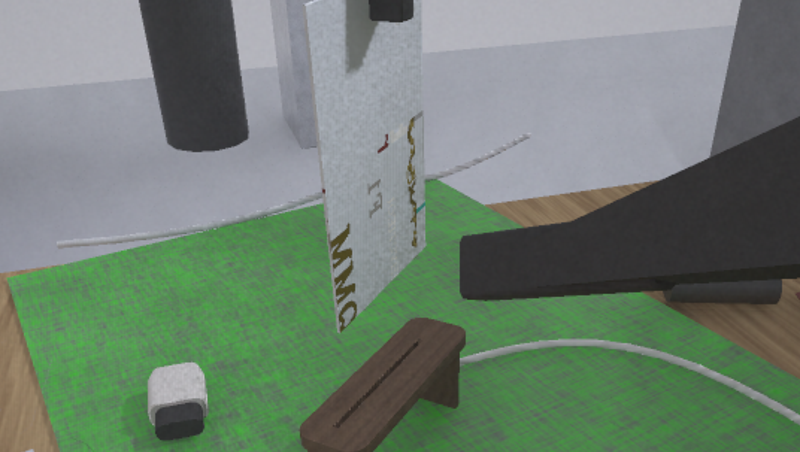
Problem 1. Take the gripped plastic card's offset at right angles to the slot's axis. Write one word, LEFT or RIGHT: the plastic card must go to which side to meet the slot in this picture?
LEFT
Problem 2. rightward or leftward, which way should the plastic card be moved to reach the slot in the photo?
leftward
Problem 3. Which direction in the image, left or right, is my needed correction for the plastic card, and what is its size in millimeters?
Left, 2.7 mm
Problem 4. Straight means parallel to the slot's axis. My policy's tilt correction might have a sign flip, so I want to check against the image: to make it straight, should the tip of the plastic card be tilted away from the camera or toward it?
The tip should be tilted toward the camera.
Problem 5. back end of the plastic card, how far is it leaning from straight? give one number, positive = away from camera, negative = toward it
-4°
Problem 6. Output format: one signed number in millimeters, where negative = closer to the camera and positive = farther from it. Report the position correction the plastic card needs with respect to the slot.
-1.8
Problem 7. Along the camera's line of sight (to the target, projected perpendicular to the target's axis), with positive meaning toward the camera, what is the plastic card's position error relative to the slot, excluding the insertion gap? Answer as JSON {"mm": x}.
{"mm": -1.8}
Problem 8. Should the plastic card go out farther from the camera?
No
